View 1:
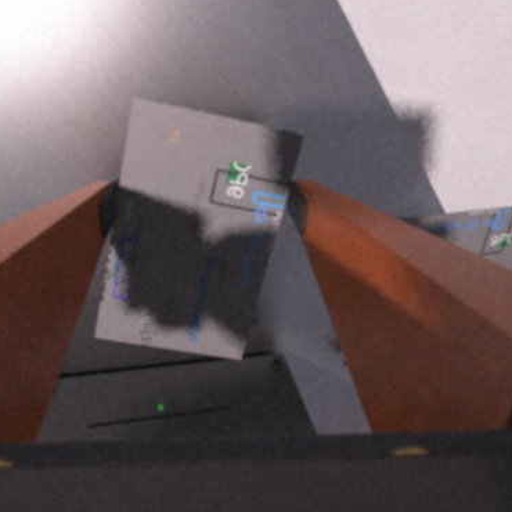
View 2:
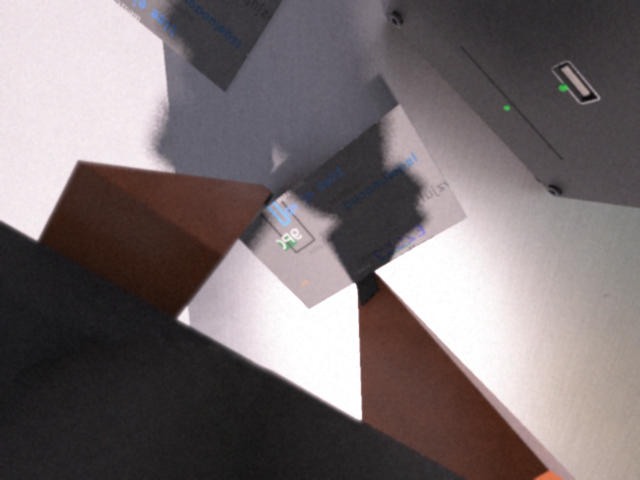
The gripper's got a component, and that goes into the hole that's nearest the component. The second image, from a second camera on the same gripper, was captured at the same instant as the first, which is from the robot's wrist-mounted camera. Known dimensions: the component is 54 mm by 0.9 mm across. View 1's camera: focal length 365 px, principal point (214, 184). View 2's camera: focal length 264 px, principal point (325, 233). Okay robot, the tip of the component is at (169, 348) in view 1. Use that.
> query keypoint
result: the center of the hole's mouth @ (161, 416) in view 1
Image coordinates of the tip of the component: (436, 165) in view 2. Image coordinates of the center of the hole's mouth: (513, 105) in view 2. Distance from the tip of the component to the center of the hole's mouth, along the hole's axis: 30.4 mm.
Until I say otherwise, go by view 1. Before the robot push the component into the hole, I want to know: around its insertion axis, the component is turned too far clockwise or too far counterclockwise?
Too far clockwise

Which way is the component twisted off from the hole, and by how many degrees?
Clockwise, 8.2°

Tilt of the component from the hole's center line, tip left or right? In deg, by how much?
Left, 10.8°

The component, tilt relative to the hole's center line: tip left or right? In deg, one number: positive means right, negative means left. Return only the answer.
-10.8

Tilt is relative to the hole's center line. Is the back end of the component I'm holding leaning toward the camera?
No.

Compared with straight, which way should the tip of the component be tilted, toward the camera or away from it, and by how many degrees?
Away from the camera, 6.8°

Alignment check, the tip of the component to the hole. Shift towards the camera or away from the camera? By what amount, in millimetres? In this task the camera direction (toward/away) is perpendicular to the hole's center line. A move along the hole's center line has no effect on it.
Towards, 4.2 mm

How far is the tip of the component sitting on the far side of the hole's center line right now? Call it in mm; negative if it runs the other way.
4.2
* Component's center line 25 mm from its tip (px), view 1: (182, 288)
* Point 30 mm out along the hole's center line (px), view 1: (160, 359)
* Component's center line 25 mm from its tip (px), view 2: (381, 201)
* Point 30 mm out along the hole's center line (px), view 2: (447, 170)
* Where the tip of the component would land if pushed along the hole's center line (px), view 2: (500, 101)
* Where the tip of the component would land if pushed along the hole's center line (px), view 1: (169, 405)
